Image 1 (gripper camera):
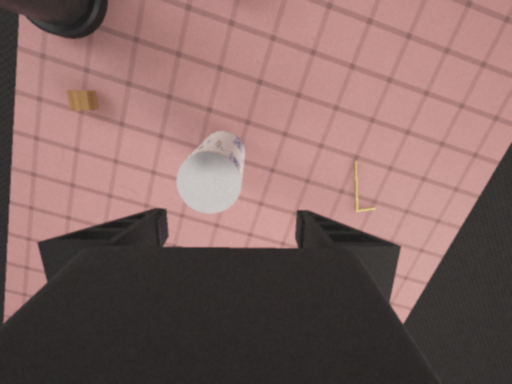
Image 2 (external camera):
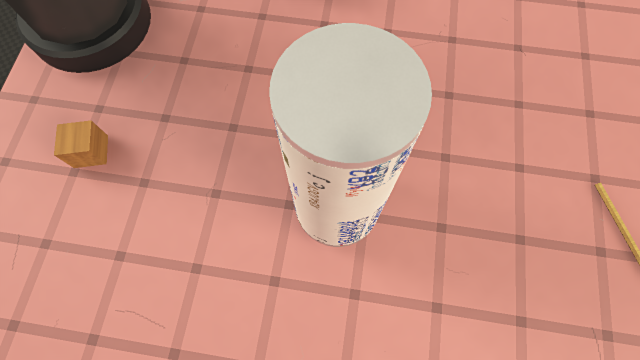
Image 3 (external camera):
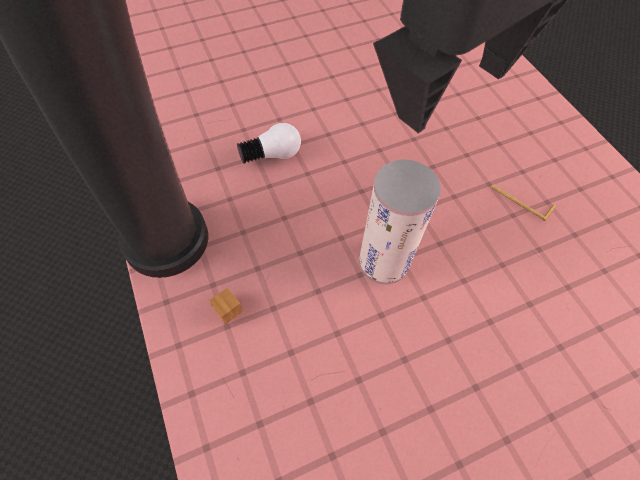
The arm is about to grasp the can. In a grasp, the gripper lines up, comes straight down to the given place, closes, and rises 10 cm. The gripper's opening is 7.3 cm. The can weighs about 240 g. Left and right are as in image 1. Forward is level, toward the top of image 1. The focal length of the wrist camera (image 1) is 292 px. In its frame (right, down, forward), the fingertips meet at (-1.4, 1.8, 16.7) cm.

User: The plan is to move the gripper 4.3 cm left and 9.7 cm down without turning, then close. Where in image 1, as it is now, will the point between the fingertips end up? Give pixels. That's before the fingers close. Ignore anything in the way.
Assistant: (190, 176)

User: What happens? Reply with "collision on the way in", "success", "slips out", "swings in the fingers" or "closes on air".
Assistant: collision on the way in
